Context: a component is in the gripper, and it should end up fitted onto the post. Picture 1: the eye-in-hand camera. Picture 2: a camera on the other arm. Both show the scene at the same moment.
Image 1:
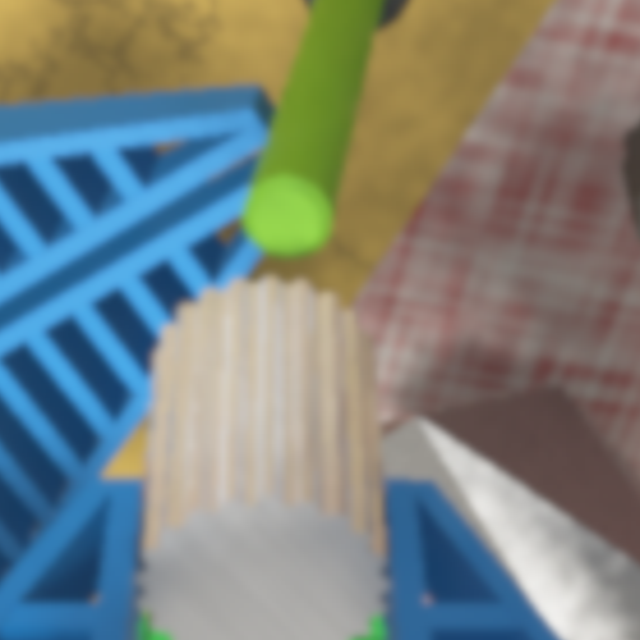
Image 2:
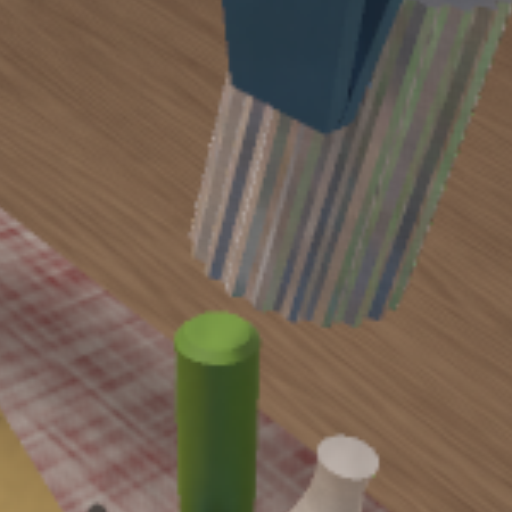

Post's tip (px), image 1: (285, 222)
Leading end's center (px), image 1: (266, 363)
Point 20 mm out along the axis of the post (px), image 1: (244, 365)
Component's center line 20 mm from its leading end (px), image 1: (263, 586)
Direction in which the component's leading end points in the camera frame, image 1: [-0.05, -0.65, 0.76]
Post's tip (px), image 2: (217, 330)
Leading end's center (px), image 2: (298, 260)
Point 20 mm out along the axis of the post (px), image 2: (219, 61)
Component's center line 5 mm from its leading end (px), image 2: (319, 193)
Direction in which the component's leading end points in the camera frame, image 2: [-0.24, 0.73, 0.64]
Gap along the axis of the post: 8.4 mm
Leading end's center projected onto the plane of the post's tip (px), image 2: (292, 363)
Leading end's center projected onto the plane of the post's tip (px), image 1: (281, 305)

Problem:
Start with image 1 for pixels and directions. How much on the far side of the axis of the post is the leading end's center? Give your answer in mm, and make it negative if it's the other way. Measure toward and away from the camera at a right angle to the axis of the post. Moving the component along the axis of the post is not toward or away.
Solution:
6.3

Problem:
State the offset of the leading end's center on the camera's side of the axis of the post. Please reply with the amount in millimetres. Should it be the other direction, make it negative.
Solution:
-6.3

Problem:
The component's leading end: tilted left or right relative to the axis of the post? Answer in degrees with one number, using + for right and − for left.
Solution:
-9

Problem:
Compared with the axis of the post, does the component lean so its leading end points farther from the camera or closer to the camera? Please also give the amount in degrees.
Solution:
Closer, 8°
